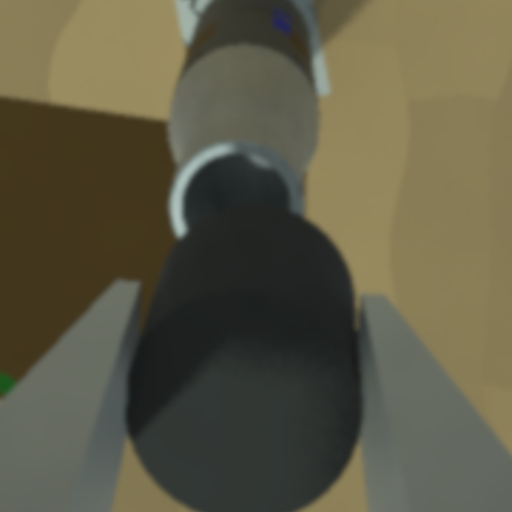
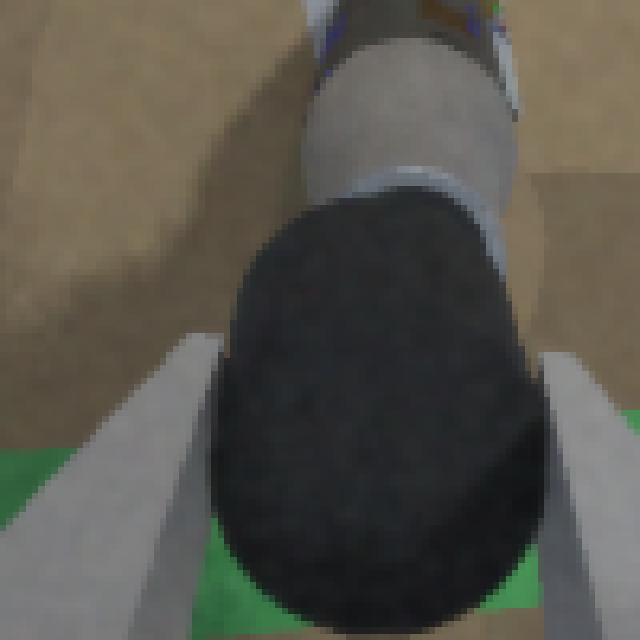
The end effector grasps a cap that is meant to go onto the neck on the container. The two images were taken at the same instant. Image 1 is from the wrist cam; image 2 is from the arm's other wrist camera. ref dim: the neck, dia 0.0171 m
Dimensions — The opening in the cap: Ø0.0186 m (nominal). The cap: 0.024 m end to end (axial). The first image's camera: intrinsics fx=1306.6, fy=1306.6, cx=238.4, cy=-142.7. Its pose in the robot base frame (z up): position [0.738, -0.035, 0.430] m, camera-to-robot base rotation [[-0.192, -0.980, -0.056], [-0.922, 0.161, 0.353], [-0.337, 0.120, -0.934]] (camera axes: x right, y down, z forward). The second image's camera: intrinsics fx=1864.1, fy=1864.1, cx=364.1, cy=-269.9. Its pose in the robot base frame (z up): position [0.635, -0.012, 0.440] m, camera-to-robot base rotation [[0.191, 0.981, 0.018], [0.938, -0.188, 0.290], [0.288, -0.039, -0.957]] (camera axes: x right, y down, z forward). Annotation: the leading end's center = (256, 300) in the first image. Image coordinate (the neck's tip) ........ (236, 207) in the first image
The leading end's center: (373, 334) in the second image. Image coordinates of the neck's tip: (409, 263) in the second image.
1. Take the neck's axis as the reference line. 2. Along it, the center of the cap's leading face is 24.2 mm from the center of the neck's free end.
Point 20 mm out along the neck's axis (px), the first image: (231, 266)
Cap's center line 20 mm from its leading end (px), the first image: (245, 385)
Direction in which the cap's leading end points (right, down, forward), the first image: [0.06, -0.06, 1.00]
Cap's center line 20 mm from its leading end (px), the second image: (378, 442)
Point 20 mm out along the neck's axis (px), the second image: (410, 342)
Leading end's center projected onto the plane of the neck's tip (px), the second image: (378, 239)
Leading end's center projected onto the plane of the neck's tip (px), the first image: (258, 223)
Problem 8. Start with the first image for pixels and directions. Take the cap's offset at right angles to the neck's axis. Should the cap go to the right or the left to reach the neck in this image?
The left
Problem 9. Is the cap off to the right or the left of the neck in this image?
The right
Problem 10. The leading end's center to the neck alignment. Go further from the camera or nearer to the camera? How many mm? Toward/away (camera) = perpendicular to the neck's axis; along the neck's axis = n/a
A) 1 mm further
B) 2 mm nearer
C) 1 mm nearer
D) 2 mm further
B
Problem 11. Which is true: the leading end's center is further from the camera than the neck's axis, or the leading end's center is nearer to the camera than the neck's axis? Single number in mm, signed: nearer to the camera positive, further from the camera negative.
-2
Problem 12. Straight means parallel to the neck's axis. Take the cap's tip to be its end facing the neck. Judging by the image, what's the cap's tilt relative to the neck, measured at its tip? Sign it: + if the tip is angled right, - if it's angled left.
2°
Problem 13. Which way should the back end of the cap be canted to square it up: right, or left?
It should be canted right.
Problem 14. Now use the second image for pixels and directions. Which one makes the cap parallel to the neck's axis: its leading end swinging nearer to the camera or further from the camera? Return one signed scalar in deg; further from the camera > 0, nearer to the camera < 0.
0
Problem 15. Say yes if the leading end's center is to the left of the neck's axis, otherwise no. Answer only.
Yes
